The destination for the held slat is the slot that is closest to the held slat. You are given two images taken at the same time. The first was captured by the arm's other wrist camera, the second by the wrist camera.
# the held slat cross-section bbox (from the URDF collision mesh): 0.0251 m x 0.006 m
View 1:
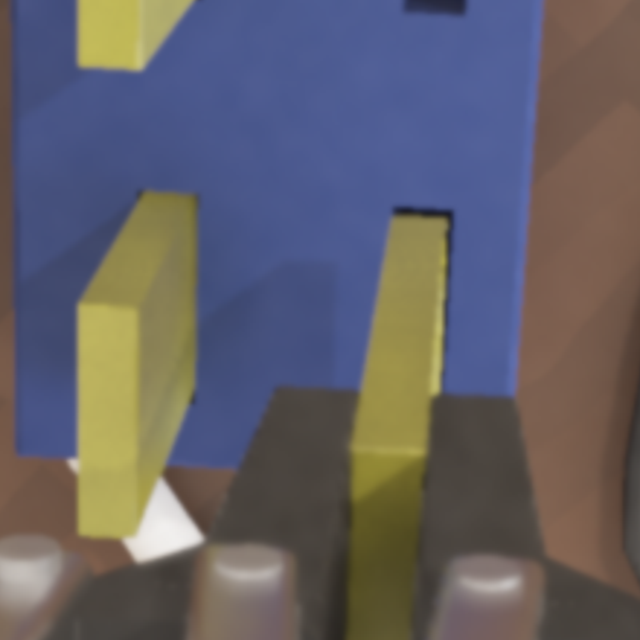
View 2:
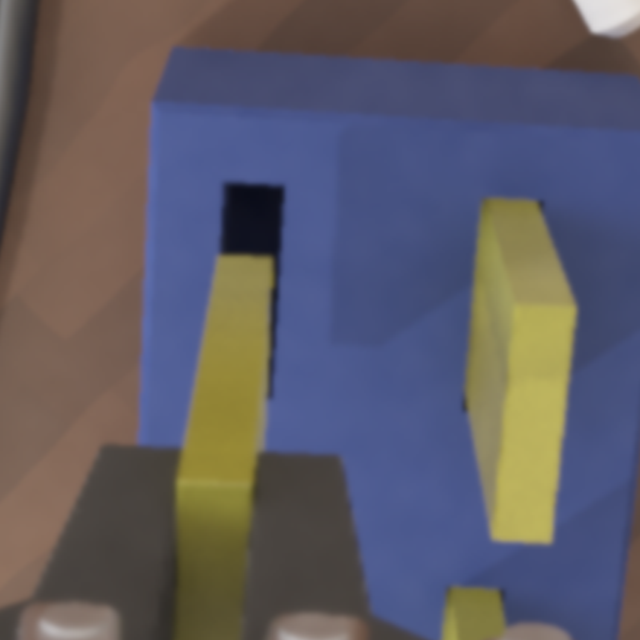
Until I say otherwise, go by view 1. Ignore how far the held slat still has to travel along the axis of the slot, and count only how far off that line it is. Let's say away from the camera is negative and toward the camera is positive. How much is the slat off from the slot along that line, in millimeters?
+3.9 mm
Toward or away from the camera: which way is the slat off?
Toward the camera
